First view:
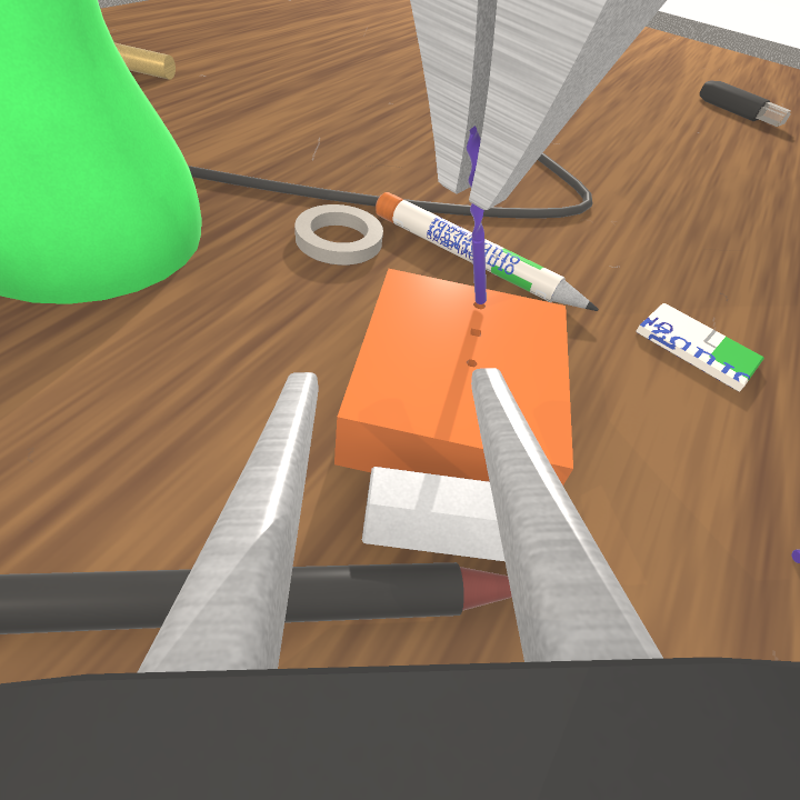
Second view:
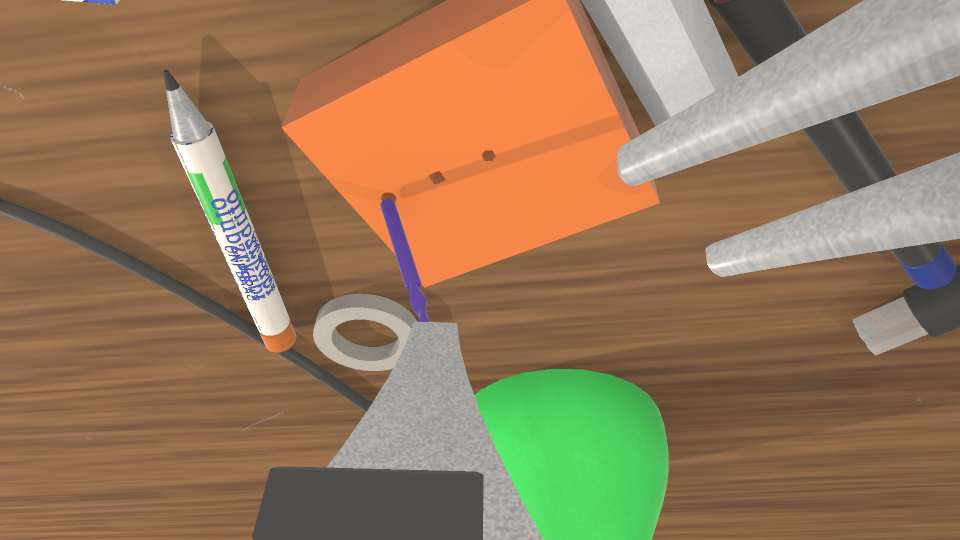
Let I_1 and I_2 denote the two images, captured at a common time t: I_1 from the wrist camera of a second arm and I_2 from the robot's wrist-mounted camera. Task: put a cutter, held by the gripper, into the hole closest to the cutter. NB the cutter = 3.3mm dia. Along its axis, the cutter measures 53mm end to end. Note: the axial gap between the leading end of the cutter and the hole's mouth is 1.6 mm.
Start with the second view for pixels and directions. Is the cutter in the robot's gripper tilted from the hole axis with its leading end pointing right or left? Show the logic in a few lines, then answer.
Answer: Leading end at [387, 203]
30 mm back along its center line: [421, 310]
If it were straight, that would be at [367, 307]
The difference has a component of 53.6 px right
At about 5.26 px/mm, that's 53.6 / 5.26 = 10.2 mm
Its tail end leans asin(10.2 / 30) = 20° that way, so its leading end points left
So: Left
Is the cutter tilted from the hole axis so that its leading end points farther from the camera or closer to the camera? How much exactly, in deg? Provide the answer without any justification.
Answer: 0 deg
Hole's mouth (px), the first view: [479, 305]
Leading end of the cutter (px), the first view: [480, 300]
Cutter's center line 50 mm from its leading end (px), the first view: [473, 144]
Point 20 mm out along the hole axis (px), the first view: [496, 244]
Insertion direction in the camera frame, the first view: [-0.12, 0.67, 0.73]
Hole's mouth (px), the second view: [388, 198]
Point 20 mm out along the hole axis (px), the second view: [376, 263]
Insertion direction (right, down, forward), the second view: [0.03, -0.73, 0.69]
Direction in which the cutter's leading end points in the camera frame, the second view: [-0.30, -0.75, 0.59]
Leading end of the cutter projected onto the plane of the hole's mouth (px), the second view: [388, 198]
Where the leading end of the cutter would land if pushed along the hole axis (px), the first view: [479, 305]
